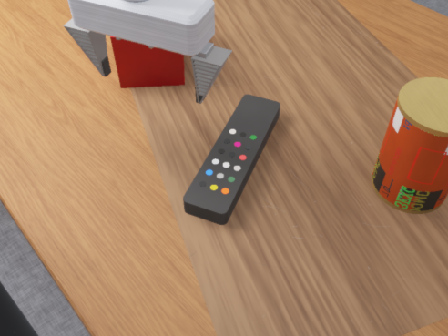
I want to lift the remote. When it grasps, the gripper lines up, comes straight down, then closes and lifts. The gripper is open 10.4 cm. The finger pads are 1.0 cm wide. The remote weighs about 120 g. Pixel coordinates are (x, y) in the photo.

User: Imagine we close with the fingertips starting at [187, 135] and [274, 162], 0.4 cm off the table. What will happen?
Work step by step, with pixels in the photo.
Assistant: Way in: clear.
The fingers overlap it by 1.4 cm from their tips.
Width at the pads: 4.5 cm
Once gripped, the pads press on it head-on.
Weight: about 120 g
Center of mass: [236, 152], 0.7 cm horizontally from the middle of where it's gripped
The pads can hold that.
Answer: It's held firmly, and lifts cleanly.
